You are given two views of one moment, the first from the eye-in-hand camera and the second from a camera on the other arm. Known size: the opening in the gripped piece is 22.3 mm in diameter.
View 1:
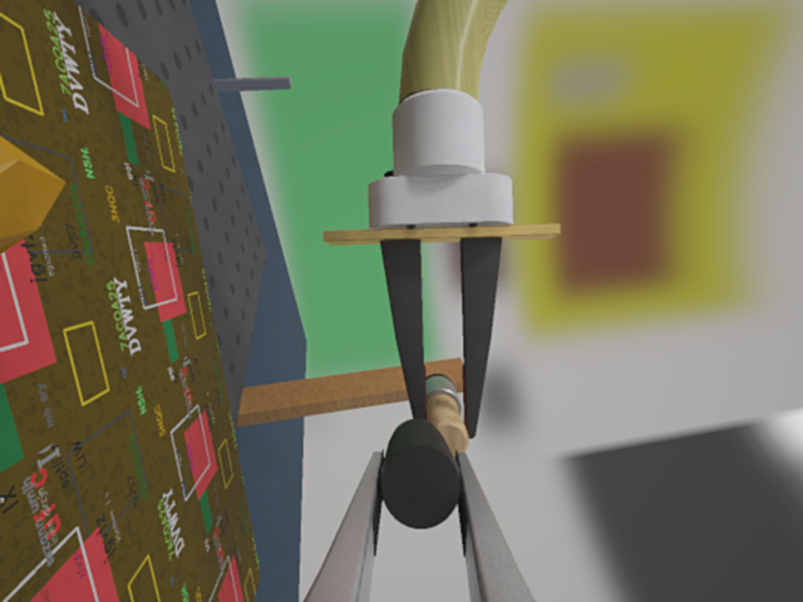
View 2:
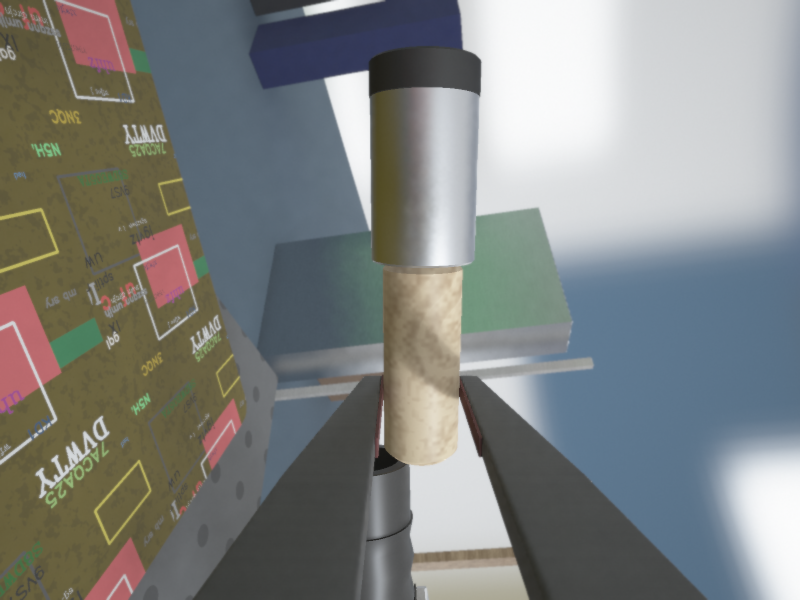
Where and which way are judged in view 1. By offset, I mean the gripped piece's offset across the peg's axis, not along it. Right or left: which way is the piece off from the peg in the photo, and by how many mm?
Left, 17.4 mm
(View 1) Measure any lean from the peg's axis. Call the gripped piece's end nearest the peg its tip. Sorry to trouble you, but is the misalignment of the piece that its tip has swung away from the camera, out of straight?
Yes
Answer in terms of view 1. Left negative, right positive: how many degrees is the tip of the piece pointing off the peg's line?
-2°
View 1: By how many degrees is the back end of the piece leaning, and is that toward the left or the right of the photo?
2°, toward the right.
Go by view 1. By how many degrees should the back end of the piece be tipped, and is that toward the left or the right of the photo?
2°, toward the left.
